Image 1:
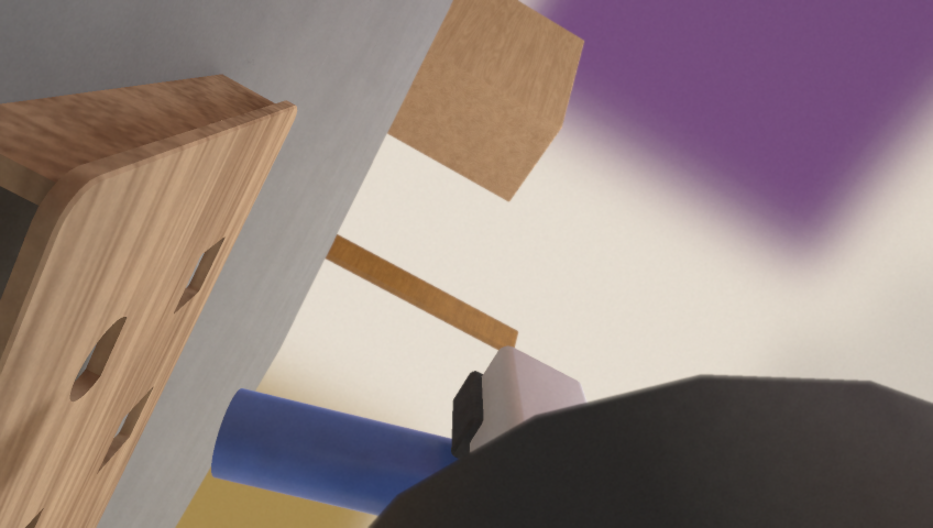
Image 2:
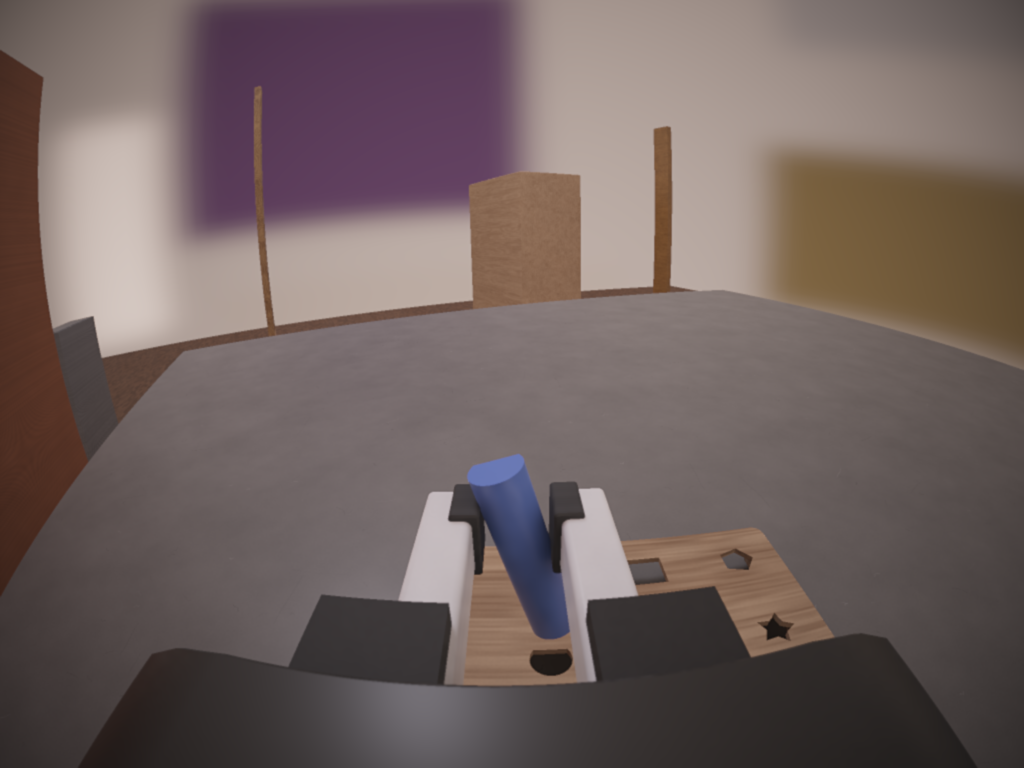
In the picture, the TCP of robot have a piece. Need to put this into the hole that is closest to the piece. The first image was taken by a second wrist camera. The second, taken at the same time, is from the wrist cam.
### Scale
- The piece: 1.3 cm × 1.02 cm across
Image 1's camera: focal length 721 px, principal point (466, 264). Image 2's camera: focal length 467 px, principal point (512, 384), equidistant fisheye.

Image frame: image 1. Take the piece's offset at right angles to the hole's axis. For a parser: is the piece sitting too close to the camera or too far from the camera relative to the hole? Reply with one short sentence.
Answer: It is too close to the camera.
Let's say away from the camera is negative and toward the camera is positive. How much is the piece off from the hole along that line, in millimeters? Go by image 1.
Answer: +1.9 mm
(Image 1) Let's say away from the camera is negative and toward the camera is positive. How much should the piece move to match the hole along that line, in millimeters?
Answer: -1.9 mm
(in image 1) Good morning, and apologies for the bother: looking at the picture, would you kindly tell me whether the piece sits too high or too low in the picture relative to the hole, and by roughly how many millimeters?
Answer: Too low, by 1.4 mm
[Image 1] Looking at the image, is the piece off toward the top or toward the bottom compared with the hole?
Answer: It's off toward the bottom of the image.
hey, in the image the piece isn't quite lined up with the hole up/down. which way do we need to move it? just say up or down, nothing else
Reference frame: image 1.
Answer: up
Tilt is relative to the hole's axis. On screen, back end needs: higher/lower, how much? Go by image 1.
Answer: Lower, 12°
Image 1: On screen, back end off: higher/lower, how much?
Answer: Higher, 12°
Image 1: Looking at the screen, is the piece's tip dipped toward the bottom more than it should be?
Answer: Yes
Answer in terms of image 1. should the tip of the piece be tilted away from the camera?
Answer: no
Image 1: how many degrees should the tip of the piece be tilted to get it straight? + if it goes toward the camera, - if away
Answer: +10°
